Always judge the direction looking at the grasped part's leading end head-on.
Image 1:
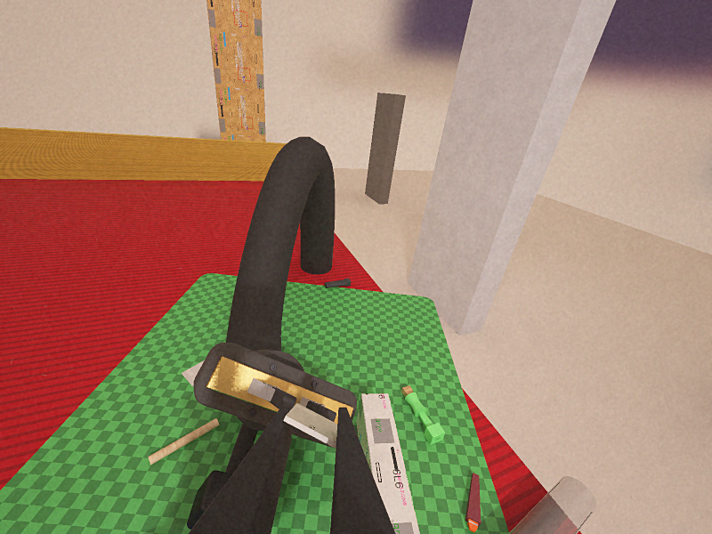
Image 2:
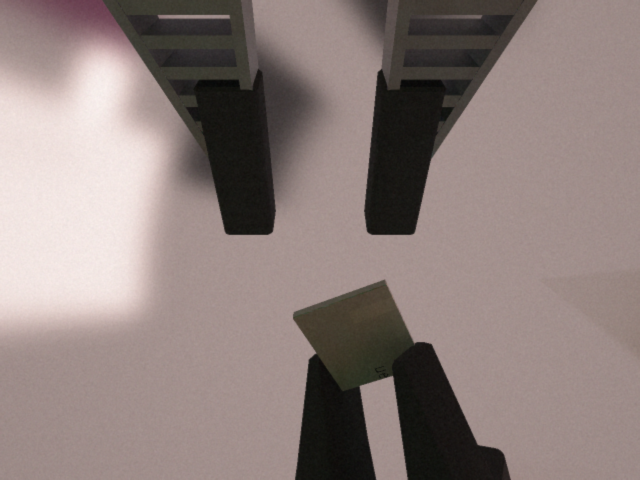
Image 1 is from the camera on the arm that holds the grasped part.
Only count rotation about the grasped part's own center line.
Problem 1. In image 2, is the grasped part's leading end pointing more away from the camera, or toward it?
toward
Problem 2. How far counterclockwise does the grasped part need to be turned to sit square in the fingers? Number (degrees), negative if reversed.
-27.2
